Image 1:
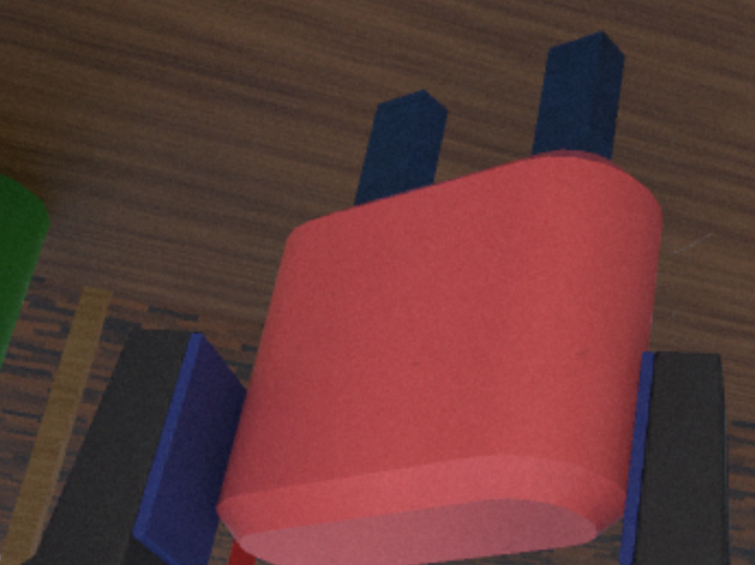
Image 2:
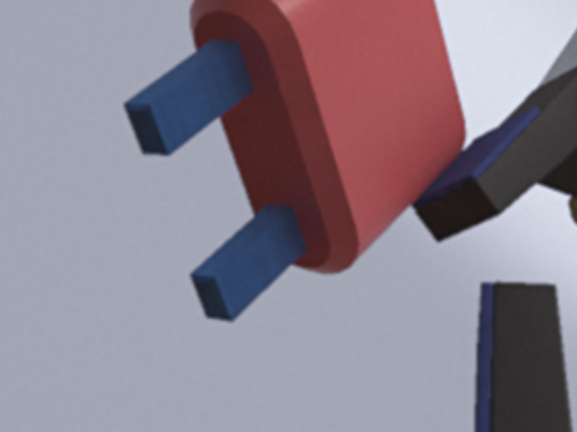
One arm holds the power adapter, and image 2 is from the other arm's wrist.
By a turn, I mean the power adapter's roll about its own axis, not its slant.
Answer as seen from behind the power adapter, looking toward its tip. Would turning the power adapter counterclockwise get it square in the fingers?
no

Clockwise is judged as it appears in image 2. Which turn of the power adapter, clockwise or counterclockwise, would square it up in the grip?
counterclockwise

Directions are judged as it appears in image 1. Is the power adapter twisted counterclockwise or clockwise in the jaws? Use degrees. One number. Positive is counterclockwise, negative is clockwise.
26

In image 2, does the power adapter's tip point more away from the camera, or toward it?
toward

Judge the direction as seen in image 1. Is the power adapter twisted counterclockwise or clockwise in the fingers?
counterclockwise
